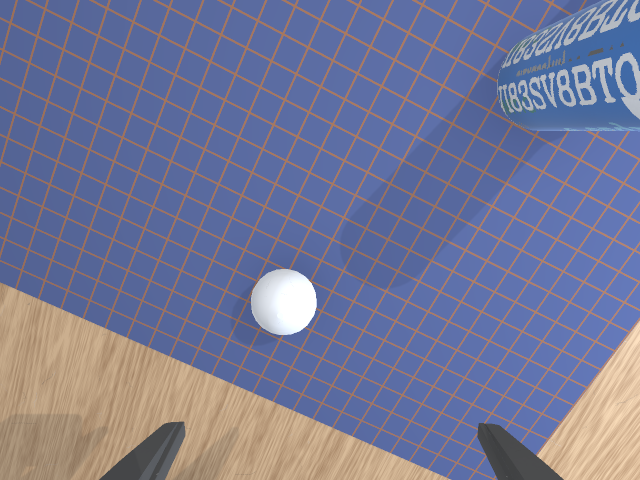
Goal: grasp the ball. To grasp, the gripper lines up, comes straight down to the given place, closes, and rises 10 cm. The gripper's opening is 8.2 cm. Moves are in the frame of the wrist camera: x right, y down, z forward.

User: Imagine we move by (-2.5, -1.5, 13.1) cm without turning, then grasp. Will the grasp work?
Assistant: Yes

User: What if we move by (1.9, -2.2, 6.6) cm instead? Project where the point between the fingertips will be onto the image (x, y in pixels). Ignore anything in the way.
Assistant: (369, 310)

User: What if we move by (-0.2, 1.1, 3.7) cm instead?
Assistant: (321, 412)

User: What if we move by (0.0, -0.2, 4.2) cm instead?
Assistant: (327, 373)

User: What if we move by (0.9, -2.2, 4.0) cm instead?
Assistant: (352, 323)

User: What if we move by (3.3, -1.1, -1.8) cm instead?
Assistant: (470, 417)

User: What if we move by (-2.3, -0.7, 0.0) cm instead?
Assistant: (246, 402)
